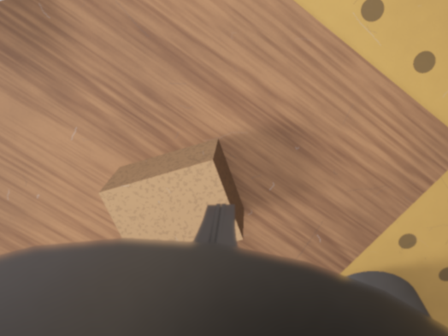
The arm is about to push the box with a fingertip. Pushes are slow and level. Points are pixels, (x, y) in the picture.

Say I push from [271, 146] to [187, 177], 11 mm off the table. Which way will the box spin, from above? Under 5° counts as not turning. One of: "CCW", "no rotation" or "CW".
CCW
